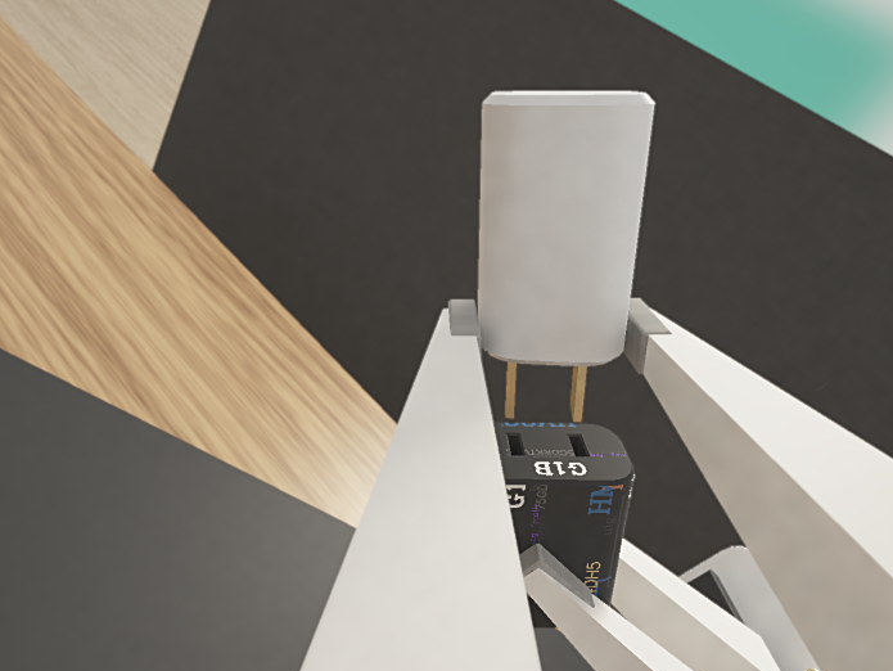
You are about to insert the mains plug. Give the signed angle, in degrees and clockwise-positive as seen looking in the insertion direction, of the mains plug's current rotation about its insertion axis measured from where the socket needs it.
+7°
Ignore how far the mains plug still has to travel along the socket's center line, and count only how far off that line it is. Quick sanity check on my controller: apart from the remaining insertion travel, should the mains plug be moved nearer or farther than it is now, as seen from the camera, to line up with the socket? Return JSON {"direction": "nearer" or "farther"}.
{"direction": "farther"}
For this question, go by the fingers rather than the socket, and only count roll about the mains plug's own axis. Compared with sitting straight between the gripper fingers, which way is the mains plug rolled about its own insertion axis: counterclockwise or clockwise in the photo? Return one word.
clockwise
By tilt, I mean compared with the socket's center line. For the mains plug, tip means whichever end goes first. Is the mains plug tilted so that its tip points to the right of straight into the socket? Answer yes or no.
yes
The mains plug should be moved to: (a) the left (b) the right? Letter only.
b
